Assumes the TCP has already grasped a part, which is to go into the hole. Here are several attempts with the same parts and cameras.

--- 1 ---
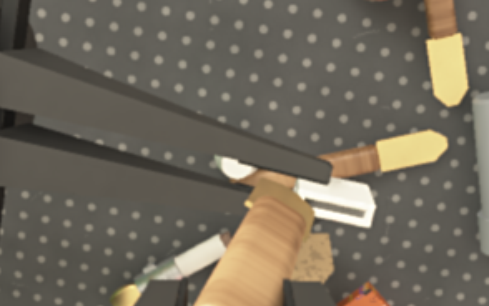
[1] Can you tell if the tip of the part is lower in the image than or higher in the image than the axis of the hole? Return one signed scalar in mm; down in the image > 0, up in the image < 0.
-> -10
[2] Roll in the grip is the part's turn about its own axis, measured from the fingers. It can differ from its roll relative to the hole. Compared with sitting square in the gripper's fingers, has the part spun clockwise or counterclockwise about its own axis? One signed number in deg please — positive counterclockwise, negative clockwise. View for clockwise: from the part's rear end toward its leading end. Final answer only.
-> -31
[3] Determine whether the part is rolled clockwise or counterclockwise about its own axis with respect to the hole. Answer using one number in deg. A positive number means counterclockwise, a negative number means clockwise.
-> -19
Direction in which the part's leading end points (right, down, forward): [0.17, -0.29, 0.94]

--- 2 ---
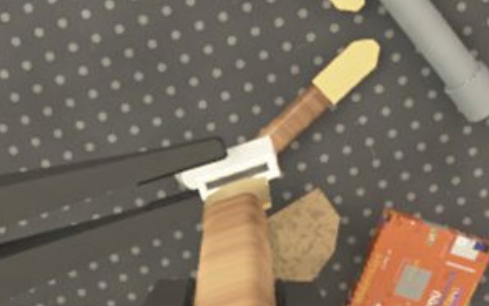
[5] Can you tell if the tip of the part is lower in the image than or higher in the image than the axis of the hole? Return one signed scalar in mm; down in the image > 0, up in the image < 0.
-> 0
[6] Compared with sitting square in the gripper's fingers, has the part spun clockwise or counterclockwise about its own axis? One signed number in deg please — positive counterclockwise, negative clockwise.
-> 19
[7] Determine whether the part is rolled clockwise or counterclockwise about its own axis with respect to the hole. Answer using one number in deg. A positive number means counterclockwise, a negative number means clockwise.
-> 0
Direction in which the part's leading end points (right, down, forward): [0.03, -0.31, 0.95]

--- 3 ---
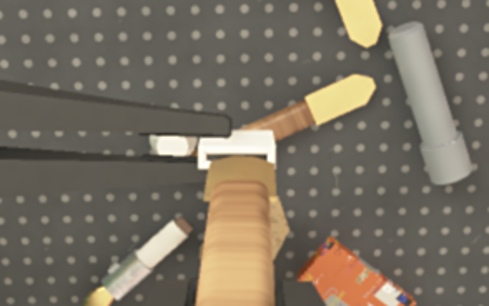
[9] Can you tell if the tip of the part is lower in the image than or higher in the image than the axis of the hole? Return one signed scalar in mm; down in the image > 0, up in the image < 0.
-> -5
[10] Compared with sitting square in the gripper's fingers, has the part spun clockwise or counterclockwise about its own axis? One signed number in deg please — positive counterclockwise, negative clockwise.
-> 0
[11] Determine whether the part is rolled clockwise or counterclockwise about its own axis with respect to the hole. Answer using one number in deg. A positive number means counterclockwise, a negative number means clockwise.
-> 0
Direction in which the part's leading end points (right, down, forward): [0.04, -0.38, 0.92]

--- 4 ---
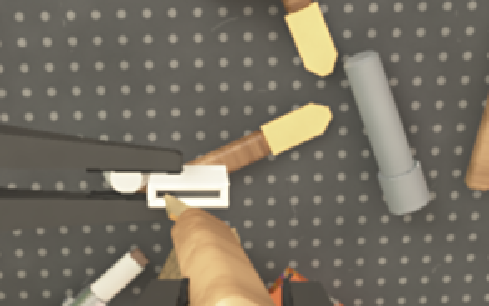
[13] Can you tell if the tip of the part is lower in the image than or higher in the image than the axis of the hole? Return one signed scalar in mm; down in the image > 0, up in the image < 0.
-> 2
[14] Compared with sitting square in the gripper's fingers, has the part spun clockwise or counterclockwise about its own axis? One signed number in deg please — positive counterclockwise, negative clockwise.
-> -31
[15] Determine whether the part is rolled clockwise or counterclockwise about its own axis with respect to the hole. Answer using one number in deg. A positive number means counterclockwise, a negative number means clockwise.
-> -31
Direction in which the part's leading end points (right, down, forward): [-0.10, -0.24, 0.97]

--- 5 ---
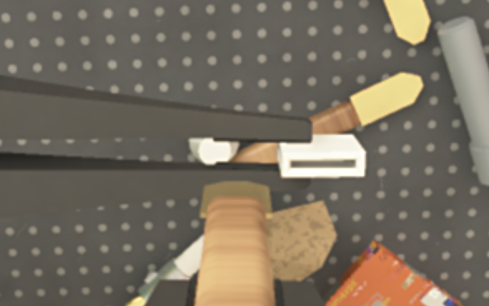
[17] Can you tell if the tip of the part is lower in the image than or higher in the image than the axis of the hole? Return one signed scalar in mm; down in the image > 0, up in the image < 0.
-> 5
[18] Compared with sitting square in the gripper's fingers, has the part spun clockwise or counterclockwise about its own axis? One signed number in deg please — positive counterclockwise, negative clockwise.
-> 0
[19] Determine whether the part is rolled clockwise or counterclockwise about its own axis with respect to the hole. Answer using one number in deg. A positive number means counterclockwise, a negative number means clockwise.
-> -1
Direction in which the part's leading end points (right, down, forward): [0.03, -0.31, 0.95]
